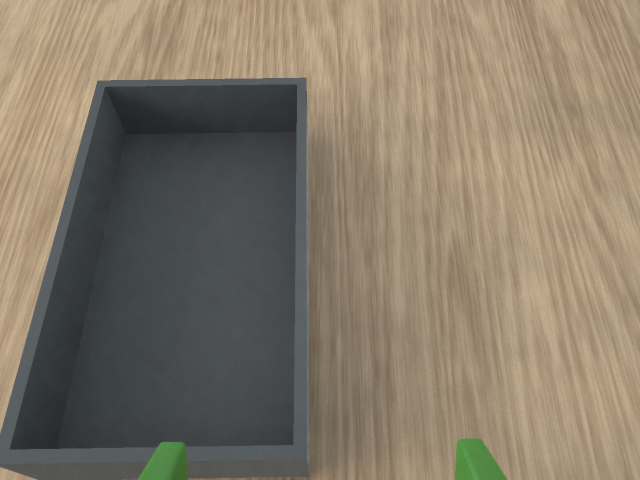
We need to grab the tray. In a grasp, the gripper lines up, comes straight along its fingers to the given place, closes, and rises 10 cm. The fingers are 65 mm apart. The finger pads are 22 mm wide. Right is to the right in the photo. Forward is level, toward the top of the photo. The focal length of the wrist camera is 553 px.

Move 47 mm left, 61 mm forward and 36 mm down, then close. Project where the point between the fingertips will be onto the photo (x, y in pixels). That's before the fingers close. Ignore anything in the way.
[190, 311]

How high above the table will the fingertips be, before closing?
22 mm

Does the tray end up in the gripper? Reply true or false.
false

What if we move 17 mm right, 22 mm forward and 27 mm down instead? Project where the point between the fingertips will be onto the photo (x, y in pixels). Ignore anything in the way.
[376, 414]
